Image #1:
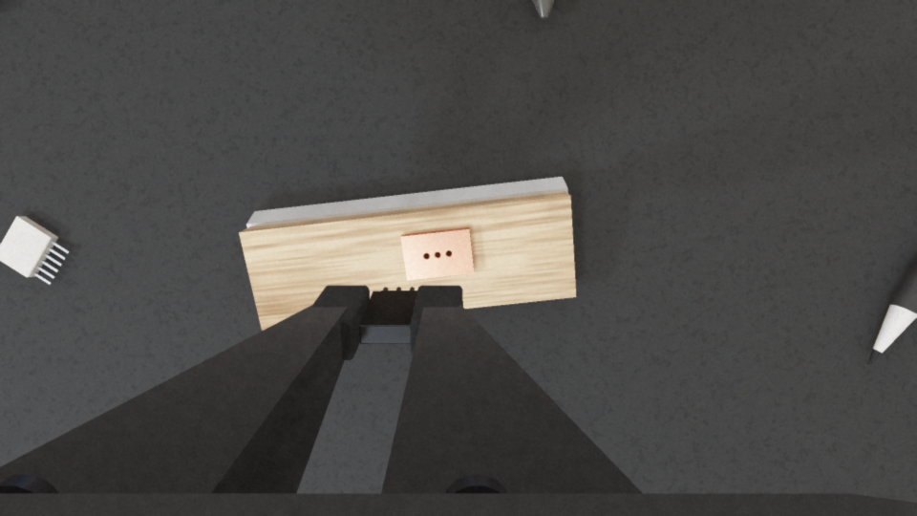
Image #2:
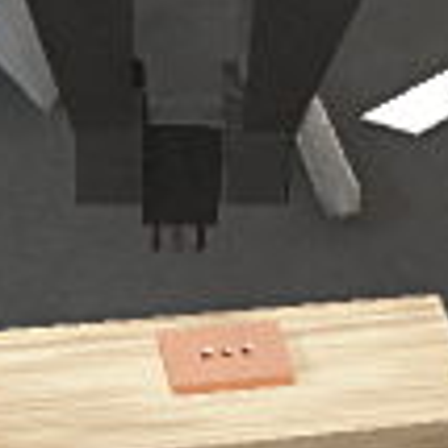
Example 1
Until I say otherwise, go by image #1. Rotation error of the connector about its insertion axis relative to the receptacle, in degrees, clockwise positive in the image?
+6
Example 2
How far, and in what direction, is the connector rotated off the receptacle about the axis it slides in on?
6 degrees clockwise
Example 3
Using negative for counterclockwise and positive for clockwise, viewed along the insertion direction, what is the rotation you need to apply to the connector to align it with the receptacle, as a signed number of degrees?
-6°
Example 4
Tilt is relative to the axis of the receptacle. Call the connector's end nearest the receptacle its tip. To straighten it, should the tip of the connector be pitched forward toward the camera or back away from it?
The tip should be pitched back away from the camera.
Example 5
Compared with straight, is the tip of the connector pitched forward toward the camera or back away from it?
The tip is pitched forward toward the camera.
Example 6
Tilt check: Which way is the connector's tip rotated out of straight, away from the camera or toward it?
The tip is rotated 2° toward the camera.
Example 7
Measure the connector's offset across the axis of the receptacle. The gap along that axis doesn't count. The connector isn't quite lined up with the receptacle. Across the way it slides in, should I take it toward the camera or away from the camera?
toward
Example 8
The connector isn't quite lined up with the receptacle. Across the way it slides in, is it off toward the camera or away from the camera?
away
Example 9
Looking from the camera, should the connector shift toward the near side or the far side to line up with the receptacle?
Near side
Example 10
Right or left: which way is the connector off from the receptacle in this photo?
It's off to the left.
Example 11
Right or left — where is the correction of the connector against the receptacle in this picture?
Right
